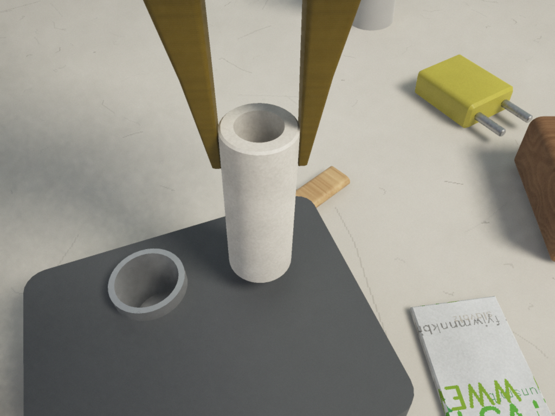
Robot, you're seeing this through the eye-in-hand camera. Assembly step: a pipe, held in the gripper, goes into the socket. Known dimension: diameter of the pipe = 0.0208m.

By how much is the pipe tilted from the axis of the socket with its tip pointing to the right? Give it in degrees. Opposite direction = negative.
-4
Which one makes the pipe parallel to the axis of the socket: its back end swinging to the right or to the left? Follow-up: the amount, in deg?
left, 4 degrees
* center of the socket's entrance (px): (146, 279)
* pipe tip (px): (260, 256)
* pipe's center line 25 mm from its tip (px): (259, 206)
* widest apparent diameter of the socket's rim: 67 px
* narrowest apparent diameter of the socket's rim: 51 px
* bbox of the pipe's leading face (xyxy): [229, 232, 290, 282]
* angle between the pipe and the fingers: 1 degree
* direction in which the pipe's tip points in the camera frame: [-0.02, 0.67, 0.74]
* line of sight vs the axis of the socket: 37 degrees
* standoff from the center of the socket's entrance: 3.7 mm
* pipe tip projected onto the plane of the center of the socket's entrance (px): (261, 263)
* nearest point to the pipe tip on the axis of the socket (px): (143, 273)
